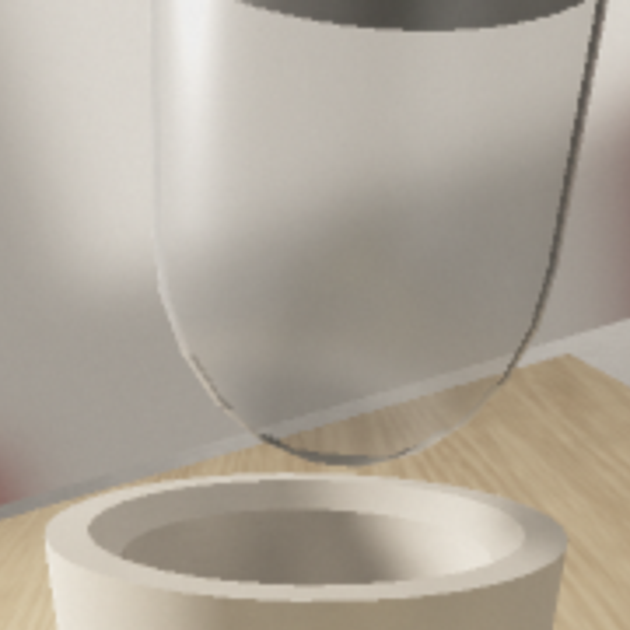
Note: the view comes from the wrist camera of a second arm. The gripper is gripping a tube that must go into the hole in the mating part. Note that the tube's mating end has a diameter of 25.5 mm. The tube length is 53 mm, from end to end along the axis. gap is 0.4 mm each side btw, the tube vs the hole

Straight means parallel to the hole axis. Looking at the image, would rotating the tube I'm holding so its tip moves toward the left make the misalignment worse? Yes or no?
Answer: Yes
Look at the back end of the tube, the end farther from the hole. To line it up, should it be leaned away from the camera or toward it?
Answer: Toward it
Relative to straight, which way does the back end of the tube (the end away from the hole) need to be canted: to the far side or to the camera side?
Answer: Camera side
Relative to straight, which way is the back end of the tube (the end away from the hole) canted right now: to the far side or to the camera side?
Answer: Far side
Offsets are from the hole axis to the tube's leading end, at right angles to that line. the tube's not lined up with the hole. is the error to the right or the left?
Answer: to the right
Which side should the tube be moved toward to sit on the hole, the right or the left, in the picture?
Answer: left
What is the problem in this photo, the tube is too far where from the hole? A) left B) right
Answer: B
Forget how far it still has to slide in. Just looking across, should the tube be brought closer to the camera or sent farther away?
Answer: closer
